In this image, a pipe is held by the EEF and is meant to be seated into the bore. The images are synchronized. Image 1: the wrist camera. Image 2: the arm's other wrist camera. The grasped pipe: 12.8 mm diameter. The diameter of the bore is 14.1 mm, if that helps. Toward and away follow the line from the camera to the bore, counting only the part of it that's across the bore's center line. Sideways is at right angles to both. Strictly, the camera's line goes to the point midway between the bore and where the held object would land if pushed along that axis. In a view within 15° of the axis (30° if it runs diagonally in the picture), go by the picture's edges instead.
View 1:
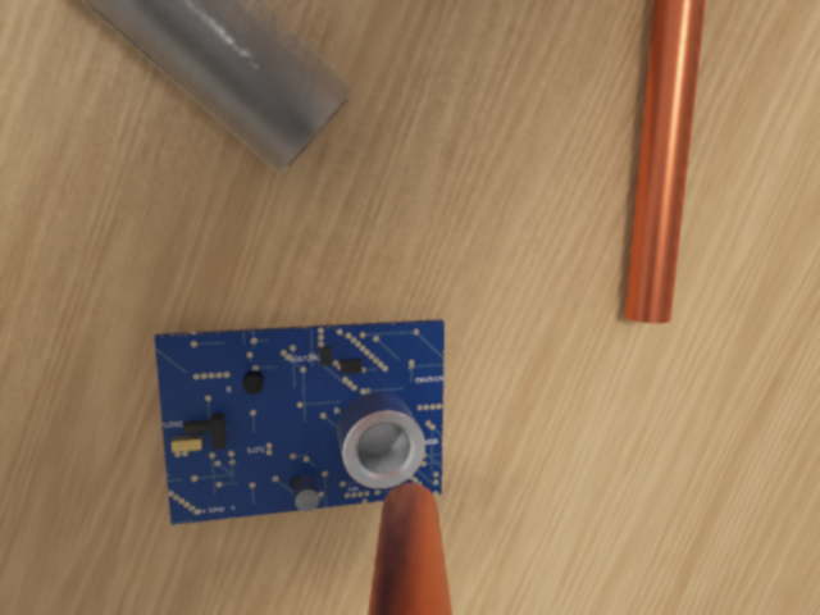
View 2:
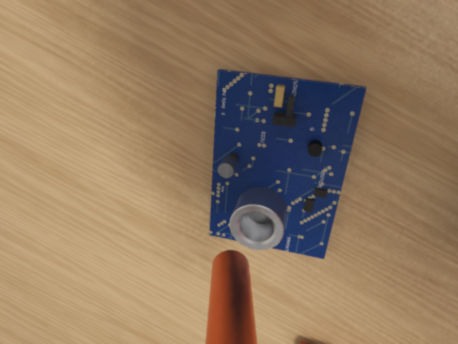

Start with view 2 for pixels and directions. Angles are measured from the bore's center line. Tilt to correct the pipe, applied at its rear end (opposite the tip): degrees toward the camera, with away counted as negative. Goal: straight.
-15°

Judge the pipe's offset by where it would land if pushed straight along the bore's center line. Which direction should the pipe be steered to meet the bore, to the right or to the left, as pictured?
It should be steered to the right.

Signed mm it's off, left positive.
4.5 mm

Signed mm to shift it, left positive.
-4.5 mm

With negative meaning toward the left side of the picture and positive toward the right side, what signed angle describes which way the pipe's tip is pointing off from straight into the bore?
-11°

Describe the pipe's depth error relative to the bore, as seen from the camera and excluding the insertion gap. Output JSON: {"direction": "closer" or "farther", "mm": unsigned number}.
{"direction": "farther", "mm": 2.6}

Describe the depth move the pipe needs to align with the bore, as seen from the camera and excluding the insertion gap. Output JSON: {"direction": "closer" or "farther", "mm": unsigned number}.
{"direction": "closer", "mm": 2.6}
